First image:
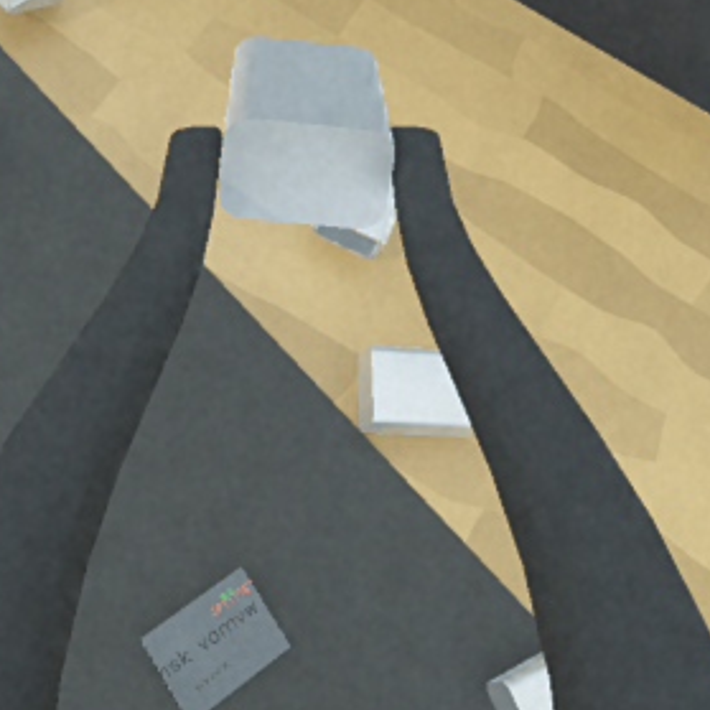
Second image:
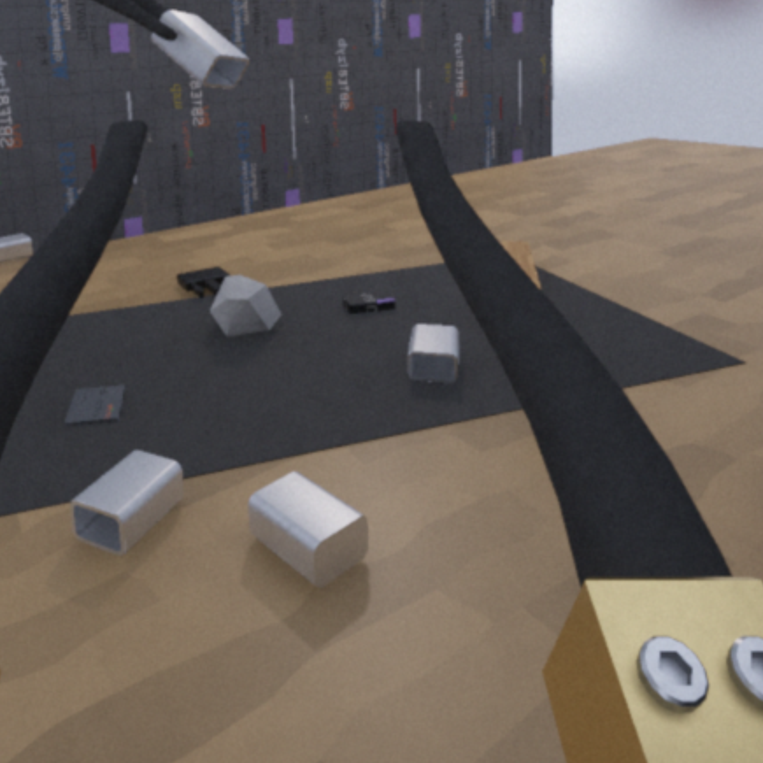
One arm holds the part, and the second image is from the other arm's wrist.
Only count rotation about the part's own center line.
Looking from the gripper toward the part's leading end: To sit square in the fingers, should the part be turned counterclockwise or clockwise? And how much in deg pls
Counterclockwise, 7°
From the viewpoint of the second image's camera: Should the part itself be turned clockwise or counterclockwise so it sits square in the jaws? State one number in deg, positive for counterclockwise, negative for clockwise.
-7
